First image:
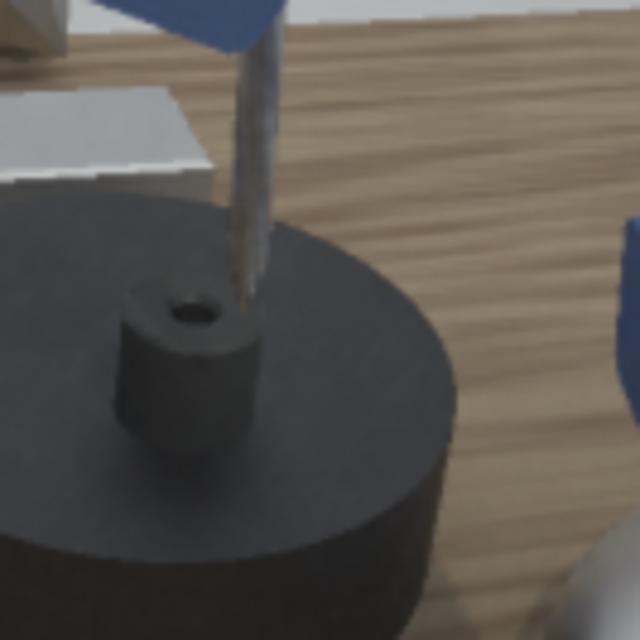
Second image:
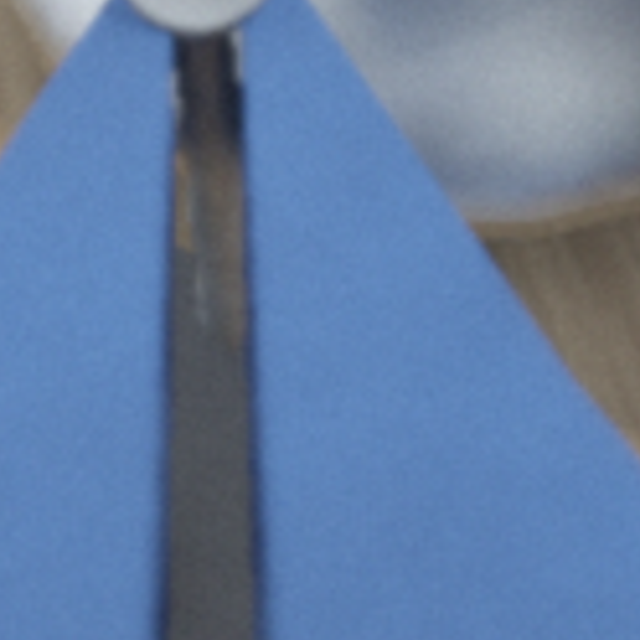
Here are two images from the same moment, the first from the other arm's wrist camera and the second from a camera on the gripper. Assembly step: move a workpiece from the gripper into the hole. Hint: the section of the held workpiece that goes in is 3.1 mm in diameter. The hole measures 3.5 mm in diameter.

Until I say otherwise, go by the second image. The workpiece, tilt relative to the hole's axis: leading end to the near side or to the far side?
far side
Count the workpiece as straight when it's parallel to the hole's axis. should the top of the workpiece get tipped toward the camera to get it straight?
no
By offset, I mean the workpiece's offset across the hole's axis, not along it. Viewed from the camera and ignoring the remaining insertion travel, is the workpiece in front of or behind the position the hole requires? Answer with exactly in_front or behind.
behind
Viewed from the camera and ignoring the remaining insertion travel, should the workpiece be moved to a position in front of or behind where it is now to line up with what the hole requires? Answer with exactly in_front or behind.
in_front
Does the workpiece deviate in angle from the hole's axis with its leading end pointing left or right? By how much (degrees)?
right, 2.6 degrees
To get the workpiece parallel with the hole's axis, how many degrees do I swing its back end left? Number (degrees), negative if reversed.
-2.6
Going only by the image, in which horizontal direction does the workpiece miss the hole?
Rightward
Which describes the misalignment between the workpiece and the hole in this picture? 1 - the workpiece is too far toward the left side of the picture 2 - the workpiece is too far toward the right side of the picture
2
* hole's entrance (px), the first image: (194, 309)
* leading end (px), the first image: (243, 310)
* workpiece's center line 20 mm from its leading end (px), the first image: (260, 61)
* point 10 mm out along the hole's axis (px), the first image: (206, 200)
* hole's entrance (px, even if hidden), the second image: (59, 447)
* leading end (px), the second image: (230, 350)
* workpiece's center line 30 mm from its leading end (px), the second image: (206, 70)
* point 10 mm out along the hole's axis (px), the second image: (51, 364)
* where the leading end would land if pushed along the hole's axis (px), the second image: (230, 405)
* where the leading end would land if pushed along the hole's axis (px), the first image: (234, 385)
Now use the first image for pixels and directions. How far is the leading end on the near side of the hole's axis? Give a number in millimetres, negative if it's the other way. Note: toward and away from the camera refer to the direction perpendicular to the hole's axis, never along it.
10
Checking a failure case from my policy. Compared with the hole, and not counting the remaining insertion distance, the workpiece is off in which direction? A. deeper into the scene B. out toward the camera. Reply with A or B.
B
